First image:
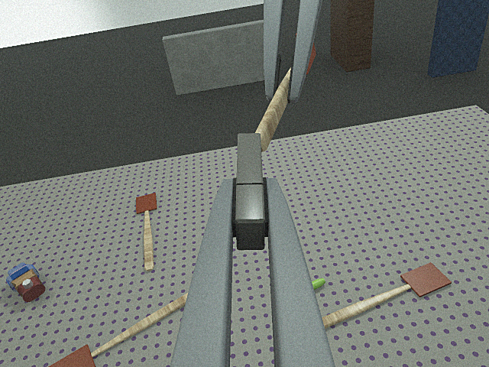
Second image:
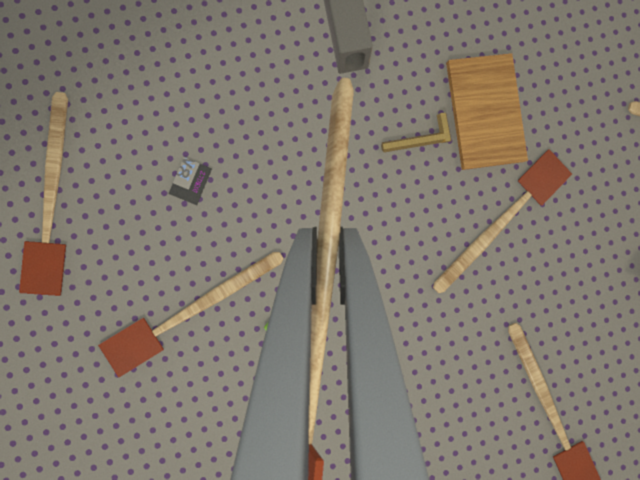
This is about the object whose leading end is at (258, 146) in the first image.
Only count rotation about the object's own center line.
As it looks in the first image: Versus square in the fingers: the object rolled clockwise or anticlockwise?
Anticlockwise
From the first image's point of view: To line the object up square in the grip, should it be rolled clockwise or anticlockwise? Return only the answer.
Clockwise
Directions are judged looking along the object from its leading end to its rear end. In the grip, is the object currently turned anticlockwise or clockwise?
Anticlockwise
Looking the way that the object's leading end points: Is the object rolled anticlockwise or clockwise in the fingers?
Clockwise
